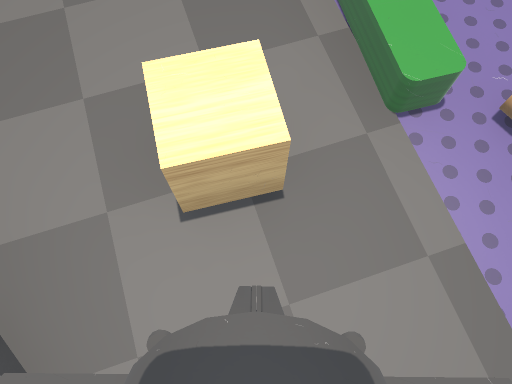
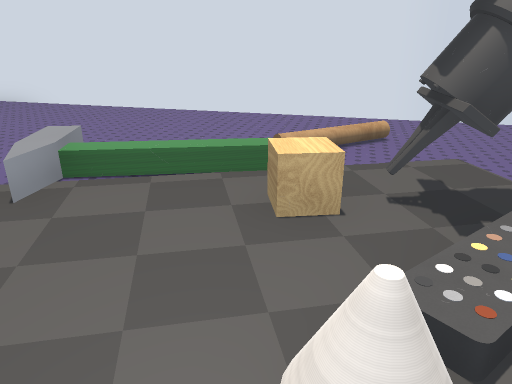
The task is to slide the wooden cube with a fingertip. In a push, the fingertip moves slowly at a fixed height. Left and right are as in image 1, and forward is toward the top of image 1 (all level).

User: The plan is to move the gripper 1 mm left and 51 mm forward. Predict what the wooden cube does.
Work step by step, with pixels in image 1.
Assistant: The push goes from (256, 290) to (252, 154).
In image 1, it goes mostly up.
The center of mass is at (218, 131).
The push's line passes right of the center of mass.
Pushing up, right of the center of mass, turns it counterclockwise.
Answer: It slides, and turns counterclockwise by about 10° (seen from above).
